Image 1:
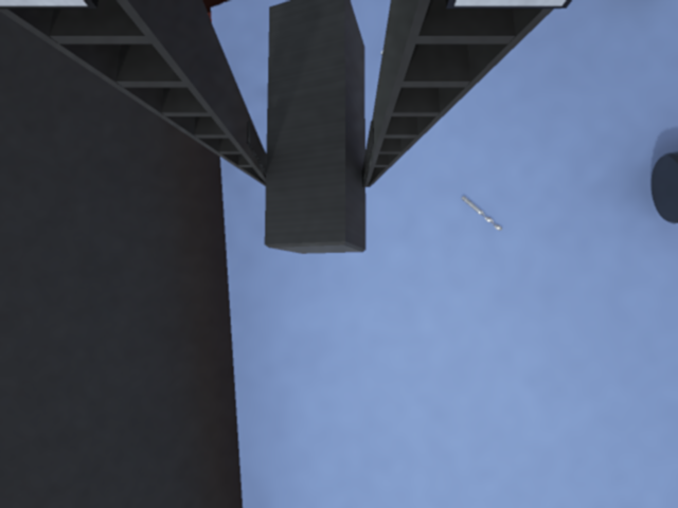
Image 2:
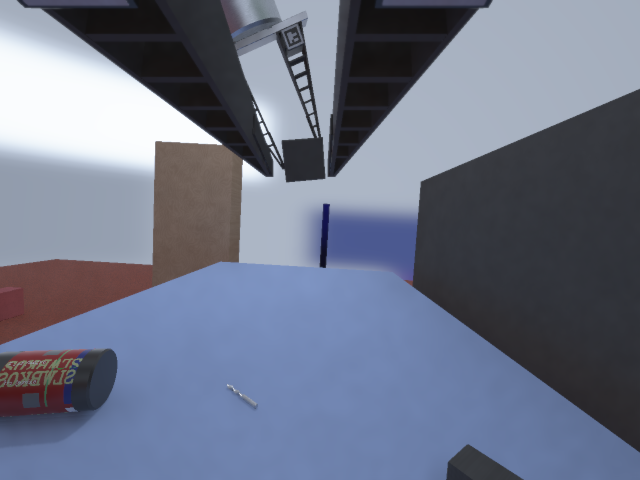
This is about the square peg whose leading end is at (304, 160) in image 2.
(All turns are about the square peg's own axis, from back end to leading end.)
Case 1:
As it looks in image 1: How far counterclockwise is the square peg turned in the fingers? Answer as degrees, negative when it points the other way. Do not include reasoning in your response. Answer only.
18

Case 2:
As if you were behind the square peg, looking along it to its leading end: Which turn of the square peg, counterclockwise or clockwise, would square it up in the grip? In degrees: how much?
18° clockwise
